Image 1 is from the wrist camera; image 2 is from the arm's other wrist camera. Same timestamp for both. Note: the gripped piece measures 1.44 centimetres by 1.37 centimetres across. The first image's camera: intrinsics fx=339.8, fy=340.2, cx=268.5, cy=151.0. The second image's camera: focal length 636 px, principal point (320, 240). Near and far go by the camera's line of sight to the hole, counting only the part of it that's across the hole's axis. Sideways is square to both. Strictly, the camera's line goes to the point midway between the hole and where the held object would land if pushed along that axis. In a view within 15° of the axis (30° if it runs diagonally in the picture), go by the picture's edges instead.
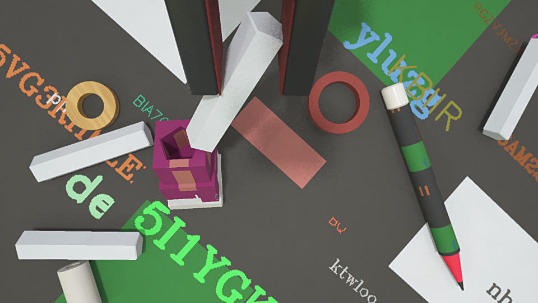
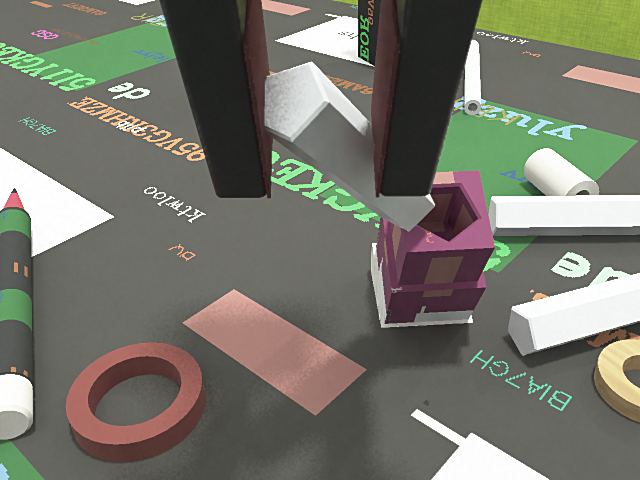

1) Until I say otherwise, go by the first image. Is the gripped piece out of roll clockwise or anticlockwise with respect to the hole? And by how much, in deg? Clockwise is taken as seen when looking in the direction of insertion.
3 deg clockwise
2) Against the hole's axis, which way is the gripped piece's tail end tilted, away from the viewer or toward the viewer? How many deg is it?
1 deg away
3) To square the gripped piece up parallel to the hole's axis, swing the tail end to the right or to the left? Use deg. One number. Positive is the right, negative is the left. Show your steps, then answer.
Leading end at (201, 139)
50 mm back along its center line: (253, 50)
If it were straight, that would be at (179, 60)
The difference has a component of 76.5 px to the right
At about 3.21 px/mm, that's 76.5 / 3.21 = 23.8 mm
Its tail end leans asin(23.8 / 50) = 28° that way, so its leading end points to the left
=> -28
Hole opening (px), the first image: (179, 142)
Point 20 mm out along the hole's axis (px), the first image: (170, 119)
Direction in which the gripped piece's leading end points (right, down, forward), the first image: [-0.47, 0.55, 0.69]
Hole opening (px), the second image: (444, 209)
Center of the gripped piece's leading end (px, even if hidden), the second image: (407, 203)
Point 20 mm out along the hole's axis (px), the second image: (458, 164)
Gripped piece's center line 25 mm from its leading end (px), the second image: (369, 170)
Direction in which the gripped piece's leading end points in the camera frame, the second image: [0.45, 0.24, 0.86]
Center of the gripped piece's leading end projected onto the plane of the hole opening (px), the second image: (405, 210)
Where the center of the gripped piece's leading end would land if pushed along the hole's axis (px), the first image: (202, 142)
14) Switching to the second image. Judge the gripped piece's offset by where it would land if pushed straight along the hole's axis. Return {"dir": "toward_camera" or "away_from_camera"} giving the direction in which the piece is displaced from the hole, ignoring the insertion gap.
{"dir": "toward_camera"}
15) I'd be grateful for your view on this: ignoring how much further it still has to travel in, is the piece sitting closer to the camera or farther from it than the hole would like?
closer
